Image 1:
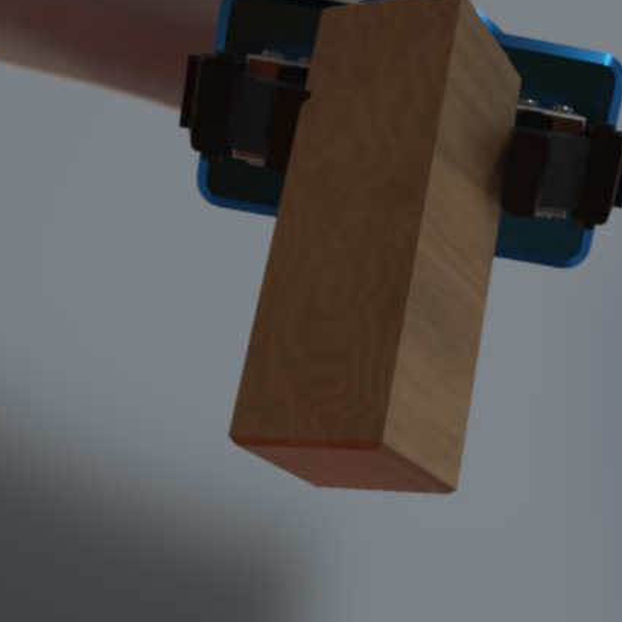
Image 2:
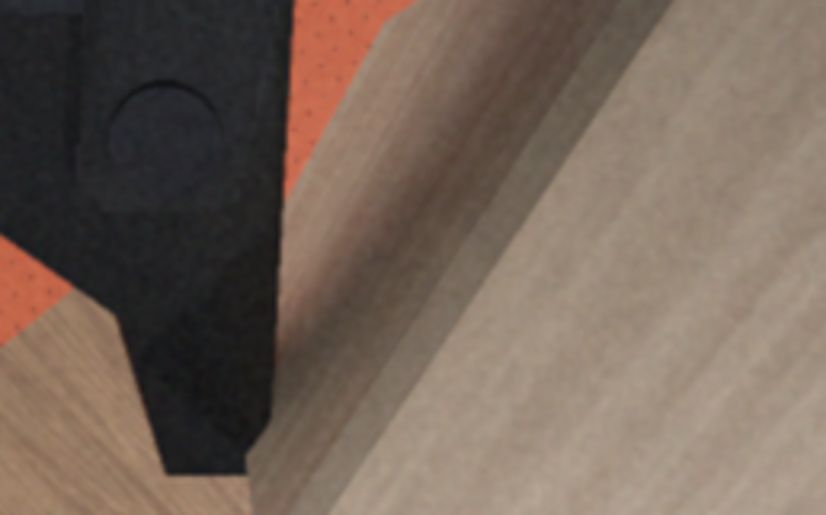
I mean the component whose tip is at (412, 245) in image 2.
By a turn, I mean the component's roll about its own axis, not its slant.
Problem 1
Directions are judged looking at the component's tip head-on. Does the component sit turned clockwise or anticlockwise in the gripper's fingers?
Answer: Anticlockwise
